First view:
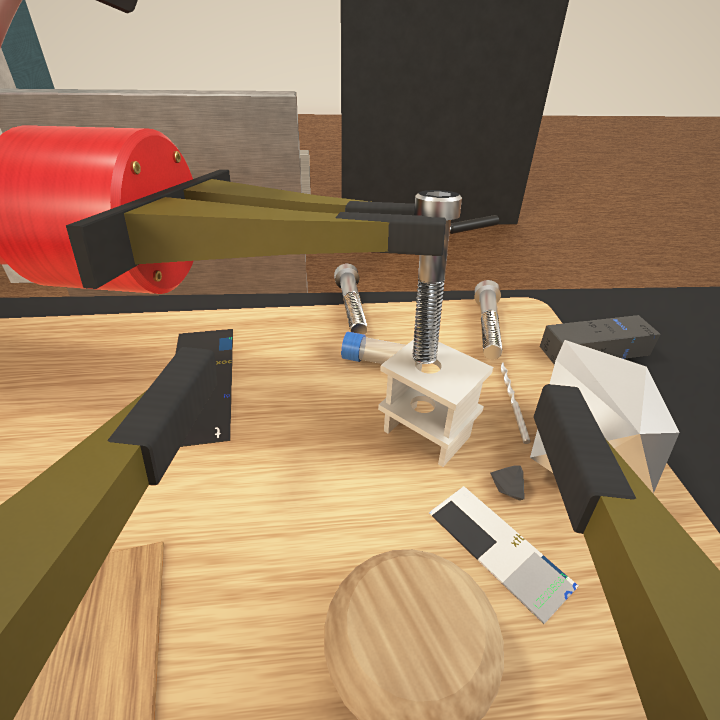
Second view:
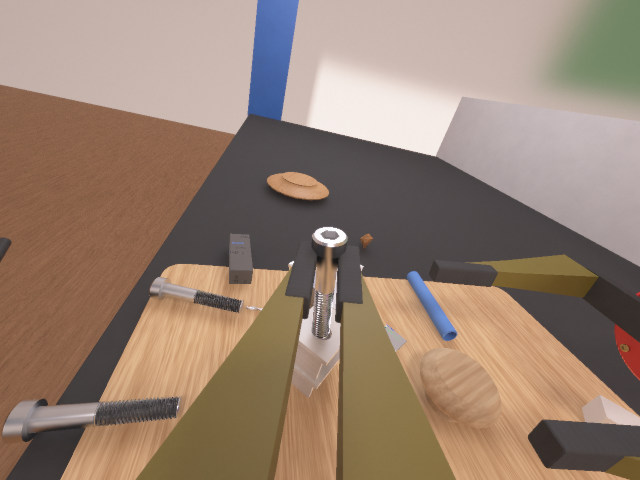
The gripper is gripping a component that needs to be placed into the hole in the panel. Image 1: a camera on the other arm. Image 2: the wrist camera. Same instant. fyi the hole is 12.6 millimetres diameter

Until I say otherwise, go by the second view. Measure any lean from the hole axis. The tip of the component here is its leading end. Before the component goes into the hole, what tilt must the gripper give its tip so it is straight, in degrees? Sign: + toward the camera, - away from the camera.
+4°

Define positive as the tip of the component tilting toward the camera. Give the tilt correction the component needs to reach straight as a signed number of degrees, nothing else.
4

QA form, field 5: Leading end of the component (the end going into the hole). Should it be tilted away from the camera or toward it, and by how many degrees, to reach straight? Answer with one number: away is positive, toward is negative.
-4°

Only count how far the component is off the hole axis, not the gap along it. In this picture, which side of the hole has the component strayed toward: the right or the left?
It has strayed toward the left.

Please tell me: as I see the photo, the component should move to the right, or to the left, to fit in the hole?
To the right

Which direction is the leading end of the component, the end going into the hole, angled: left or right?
right

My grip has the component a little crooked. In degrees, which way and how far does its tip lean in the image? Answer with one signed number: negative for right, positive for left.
-9°

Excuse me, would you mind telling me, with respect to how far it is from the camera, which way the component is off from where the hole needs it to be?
Too near the camera

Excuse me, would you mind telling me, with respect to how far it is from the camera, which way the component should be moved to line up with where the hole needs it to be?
Farther from the camera
